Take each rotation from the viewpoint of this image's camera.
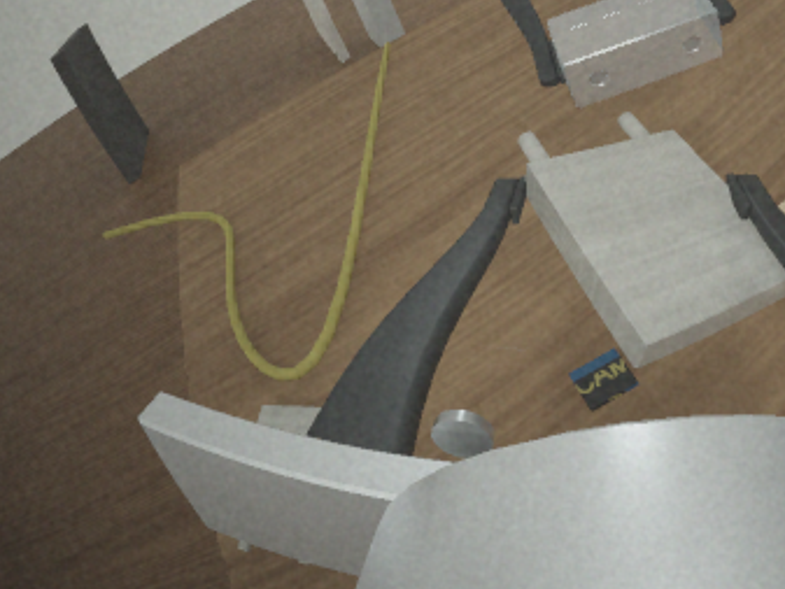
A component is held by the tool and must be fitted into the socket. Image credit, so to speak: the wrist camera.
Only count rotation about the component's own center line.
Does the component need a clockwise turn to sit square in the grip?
No
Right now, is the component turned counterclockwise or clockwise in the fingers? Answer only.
Clockwise
